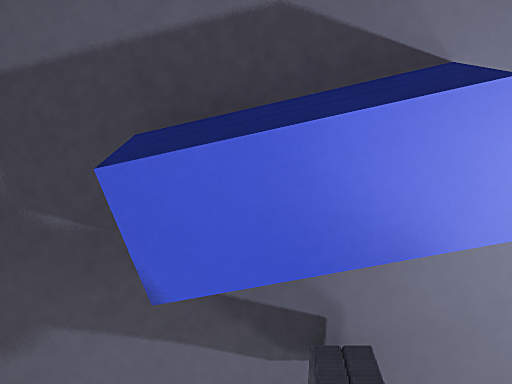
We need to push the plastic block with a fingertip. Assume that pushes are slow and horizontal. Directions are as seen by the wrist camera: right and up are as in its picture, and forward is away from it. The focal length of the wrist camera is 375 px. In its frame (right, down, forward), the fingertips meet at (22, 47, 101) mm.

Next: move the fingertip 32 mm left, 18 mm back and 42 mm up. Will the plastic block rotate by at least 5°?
Yes.
